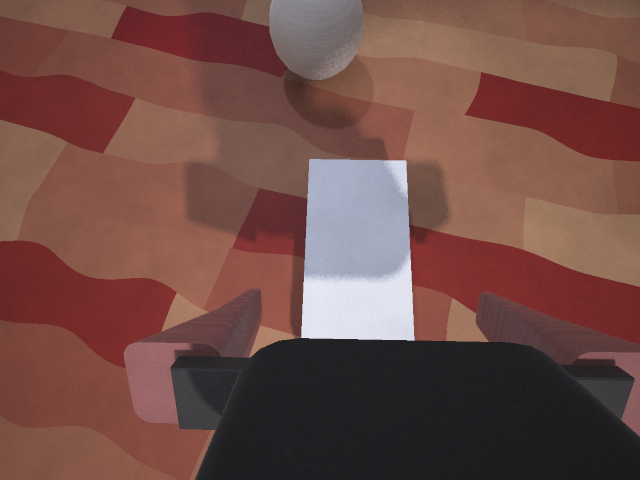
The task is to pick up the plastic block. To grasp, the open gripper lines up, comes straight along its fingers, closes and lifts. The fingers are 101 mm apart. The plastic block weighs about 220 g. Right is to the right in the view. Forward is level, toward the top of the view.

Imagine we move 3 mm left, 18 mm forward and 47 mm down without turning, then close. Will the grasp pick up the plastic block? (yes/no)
yes

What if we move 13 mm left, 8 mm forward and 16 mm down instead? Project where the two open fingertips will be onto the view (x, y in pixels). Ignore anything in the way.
(244, 290) and (435, 293)

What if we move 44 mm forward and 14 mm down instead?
(270, 225) and (454, 227)

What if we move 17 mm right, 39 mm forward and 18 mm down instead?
(302, 234) and (484, 236)

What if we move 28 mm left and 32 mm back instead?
(195, 377) and (422, 382)

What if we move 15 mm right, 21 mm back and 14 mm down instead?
(295, 347) and (500, 352)

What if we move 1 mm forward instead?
(261, 302) and (477, 305)

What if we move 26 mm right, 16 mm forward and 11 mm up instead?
(315, 265) and (543, 269)
